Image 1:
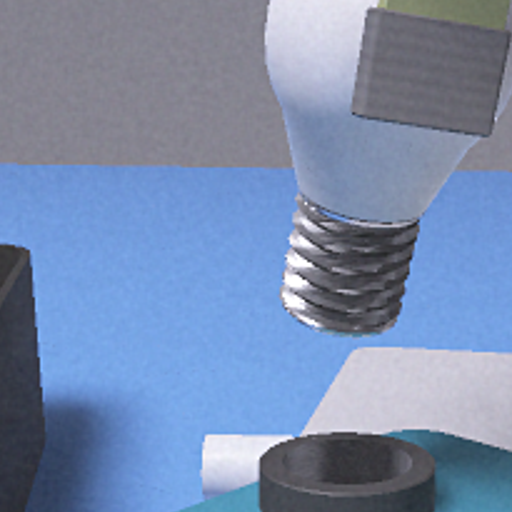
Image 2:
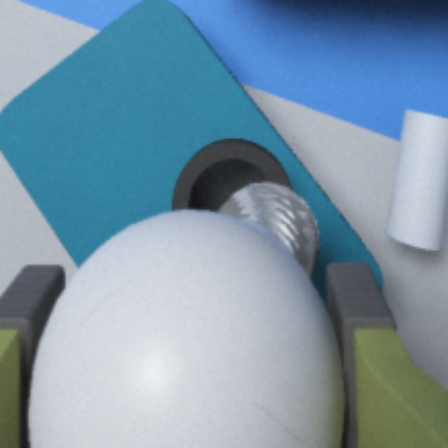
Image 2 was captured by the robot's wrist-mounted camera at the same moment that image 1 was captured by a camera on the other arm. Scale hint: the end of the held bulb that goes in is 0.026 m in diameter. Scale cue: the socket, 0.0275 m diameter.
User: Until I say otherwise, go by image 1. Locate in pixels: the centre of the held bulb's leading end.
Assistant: (338, 308)

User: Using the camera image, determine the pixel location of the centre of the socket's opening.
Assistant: (347, 460)

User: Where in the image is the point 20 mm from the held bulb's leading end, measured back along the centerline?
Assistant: (356, 220)

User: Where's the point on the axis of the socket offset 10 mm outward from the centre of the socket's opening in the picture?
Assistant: (347, 415)

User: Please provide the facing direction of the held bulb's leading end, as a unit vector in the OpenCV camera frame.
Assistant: [-0.17, 0.79, 0.58]

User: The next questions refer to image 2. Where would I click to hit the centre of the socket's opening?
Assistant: (233, 206)

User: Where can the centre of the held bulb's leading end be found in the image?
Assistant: (269, 232)

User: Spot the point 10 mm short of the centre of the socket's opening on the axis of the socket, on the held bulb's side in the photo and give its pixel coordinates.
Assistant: (232, 214)

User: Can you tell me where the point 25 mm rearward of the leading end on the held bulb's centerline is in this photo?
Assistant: (242, 281)

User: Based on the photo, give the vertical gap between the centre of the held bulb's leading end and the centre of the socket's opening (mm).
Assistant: 30.4

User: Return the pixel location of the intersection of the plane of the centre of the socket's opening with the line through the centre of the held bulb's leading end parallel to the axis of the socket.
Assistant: (265, 204)

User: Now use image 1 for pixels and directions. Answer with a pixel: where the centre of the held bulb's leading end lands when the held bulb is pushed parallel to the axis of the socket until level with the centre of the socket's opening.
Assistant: (337, 445)

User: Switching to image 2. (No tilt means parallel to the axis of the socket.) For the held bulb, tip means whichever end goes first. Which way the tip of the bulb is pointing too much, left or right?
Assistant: It points too much to the right.

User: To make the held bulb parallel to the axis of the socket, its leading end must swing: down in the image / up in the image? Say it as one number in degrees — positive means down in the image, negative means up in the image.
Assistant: 7

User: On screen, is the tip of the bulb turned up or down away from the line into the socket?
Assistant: up

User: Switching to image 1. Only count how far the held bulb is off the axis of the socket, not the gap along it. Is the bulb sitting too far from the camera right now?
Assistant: Yes
